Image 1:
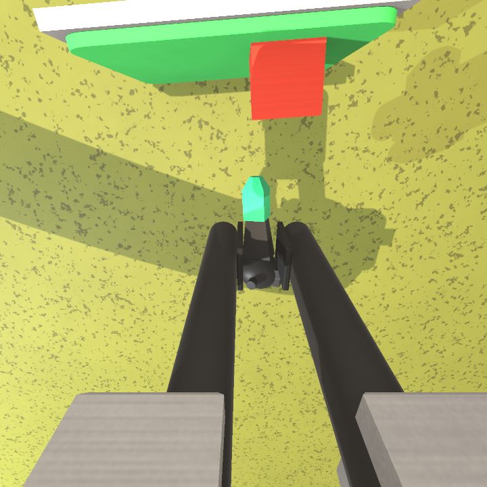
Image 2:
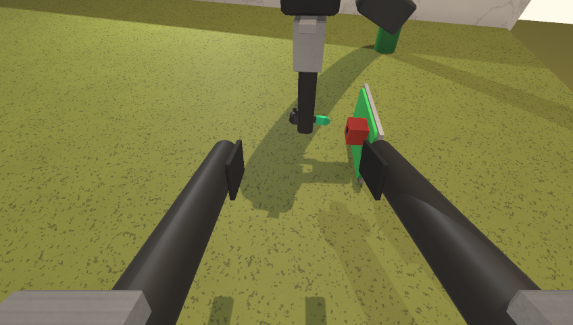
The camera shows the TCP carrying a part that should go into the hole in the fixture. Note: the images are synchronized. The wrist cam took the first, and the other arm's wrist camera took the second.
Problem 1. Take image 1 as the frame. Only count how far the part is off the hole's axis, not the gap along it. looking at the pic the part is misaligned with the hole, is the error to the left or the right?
to the left
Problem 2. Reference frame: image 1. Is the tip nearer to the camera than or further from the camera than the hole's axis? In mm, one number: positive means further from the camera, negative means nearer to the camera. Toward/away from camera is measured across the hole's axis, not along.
-5.0
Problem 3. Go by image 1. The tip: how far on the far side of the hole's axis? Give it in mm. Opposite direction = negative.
-5.0
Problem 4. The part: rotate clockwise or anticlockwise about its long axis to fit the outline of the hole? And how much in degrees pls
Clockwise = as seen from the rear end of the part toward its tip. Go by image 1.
21° clockwise
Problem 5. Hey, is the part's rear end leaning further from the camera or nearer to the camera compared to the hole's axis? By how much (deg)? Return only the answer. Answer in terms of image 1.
4° nearer
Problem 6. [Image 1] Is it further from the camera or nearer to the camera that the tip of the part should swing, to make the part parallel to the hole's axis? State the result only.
Nearer
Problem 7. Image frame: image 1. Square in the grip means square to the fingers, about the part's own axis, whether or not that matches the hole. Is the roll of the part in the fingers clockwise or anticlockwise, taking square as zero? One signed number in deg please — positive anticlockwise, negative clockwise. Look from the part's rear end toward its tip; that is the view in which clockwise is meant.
21
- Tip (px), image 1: [255, 176]
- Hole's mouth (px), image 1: [282, 118]
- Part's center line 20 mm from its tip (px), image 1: [257, 226]
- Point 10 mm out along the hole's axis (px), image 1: [282, 147]
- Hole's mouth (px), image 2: [347, 130]
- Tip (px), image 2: [329, 121]
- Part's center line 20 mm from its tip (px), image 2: [312, 119]
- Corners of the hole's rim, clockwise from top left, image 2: [347, 125], [348, 130], [346, 136], [345, 131]
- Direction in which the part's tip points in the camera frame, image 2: [0.99, 0.10, 0.00]
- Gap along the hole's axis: 19.5 mm
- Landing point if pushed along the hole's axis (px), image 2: [346, 122]
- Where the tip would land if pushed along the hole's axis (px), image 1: [253, 120]
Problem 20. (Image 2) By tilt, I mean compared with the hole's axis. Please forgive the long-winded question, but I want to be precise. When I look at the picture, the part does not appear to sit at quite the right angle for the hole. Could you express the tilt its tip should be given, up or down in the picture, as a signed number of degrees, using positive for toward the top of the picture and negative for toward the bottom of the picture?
+3°
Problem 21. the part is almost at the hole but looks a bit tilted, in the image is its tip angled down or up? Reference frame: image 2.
its tip is angled down.
